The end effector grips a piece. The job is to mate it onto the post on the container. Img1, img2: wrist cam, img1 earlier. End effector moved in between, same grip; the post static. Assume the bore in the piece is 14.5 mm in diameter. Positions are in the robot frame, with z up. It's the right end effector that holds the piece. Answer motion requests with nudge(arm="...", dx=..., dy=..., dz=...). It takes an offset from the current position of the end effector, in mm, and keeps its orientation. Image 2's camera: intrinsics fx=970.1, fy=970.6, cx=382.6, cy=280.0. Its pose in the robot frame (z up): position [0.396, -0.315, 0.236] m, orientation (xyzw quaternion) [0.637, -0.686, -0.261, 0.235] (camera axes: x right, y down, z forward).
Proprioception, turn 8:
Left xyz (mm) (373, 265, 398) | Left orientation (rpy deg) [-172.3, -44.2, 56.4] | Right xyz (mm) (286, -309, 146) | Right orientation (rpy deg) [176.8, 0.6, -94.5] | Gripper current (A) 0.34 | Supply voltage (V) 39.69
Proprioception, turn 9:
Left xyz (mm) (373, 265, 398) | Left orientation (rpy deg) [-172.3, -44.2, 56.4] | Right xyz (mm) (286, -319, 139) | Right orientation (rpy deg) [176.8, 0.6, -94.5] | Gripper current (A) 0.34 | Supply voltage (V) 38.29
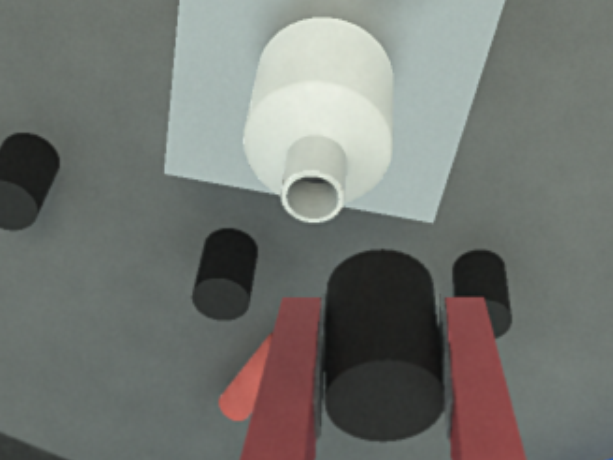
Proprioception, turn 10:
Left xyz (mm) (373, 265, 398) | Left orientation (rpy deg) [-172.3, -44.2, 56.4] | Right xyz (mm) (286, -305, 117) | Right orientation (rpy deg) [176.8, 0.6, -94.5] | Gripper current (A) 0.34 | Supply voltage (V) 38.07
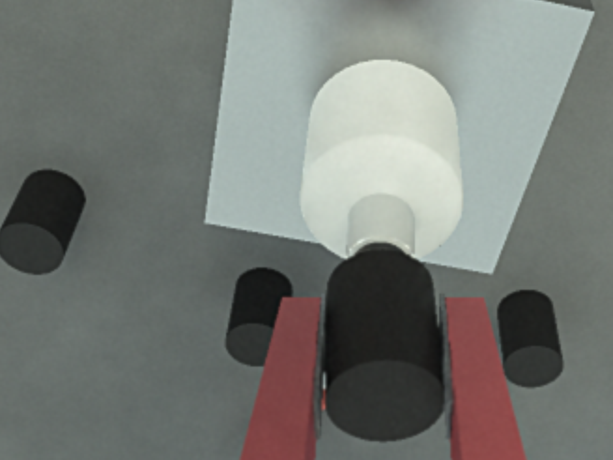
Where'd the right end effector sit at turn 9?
(286, -319, 139)
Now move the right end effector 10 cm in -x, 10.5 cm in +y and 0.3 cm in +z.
nudge(arm="right", dx=-100, dy=105, dz=3)
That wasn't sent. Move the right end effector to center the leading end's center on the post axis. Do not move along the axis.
nudge(arm="right", dx=-1, dy=0, dz=0)
